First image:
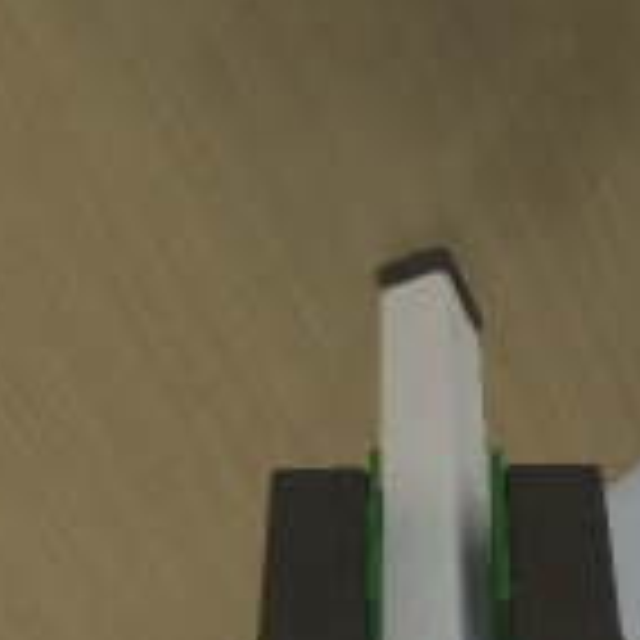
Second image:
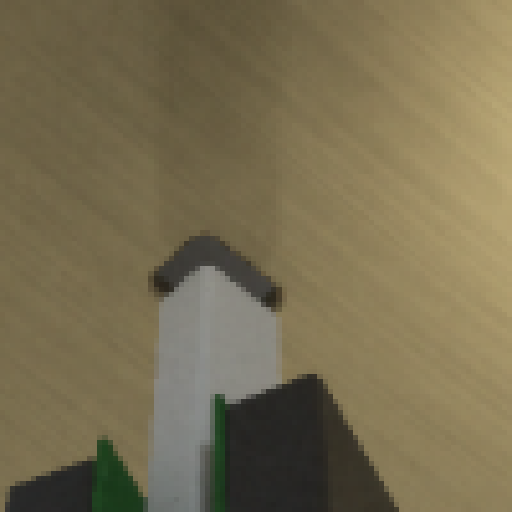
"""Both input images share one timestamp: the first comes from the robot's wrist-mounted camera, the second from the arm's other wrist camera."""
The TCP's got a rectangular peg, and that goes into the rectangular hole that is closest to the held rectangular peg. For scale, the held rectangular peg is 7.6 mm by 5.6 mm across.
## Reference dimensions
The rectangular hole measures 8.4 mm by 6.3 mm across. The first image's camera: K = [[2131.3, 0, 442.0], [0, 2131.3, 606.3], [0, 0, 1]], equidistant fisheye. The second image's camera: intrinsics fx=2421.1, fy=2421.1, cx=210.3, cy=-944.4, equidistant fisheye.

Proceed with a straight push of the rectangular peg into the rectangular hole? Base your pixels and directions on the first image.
Yes. It's lined up and straight, so guide it straight in.
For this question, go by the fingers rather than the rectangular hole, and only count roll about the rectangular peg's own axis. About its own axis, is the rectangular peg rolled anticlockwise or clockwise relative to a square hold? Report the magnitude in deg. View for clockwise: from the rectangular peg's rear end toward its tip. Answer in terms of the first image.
21° anticlockwise
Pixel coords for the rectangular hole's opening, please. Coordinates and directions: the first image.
(429, 301)
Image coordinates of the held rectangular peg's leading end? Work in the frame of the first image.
(429, 317)
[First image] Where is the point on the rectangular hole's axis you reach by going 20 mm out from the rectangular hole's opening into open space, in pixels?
(433, 453)
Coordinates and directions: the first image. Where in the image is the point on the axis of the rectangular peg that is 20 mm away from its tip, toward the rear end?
(434, 474)
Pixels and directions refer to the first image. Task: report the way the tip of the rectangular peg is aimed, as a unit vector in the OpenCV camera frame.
[-0.02, -0.65, 0.76]
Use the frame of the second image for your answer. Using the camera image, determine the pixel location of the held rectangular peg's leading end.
(219, 312)
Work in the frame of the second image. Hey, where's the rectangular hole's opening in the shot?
(216, 290)
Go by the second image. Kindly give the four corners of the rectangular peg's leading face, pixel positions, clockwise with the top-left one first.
(154, 305), (206, 258), (284, 318), (231, 364)
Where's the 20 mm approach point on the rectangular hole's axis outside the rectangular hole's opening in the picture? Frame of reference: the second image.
(216, 431)
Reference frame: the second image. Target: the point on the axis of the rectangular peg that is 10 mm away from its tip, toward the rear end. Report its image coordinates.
(218, 380)
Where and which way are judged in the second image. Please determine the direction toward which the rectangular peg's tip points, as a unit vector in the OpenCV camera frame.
[0.01, 0.00, 1.00]
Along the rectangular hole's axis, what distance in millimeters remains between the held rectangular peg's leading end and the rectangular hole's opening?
2.8 mm
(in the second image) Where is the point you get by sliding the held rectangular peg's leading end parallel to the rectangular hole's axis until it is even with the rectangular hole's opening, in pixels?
(219, 293)
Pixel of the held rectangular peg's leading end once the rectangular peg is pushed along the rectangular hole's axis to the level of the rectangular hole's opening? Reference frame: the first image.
(428, 298)
